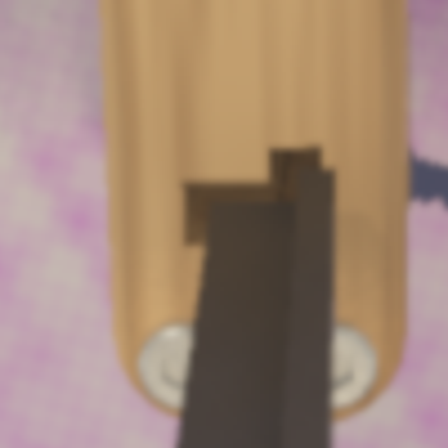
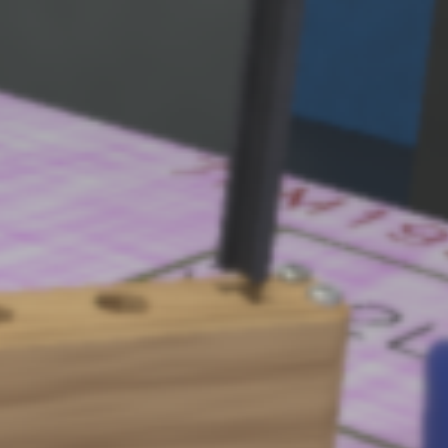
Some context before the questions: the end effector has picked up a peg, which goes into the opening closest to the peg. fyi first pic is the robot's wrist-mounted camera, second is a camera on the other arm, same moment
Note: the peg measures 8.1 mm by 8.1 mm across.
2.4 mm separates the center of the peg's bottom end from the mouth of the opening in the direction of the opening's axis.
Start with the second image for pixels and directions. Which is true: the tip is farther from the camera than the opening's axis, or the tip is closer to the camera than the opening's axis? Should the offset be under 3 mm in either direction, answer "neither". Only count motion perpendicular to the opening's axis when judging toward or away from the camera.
neither

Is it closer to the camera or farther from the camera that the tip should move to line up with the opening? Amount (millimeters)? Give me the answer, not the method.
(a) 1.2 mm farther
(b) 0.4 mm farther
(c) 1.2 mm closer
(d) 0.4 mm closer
c

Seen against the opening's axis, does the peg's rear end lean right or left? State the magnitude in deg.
right, 1°

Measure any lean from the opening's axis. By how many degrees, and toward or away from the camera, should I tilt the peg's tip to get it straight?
2 degrees, away from the camera.

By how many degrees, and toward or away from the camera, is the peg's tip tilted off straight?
2 degrees, toward the camera.

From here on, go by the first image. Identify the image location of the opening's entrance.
(253, 214)

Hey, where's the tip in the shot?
(273, 223)

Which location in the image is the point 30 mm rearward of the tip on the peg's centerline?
(258, 405)

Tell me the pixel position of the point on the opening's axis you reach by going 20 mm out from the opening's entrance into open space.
(235, 316)

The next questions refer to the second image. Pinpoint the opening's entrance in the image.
(251, 293)

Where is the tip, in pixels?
(248, 275)

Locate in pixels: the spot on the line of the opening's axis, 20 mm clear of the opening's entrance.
(264, 172)

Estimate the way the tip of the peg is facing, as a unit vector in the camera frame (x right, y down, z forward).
[-0.11, 0.97, 0.24]

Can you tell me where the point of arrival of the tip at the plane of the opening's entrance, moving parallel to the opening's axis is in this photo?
(247, 290)

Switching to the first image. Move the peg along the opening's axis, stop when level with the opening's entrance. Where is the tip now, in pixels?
(275, 212)

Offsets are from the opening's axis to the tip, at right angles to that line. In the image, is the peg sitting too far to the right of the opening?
Yes
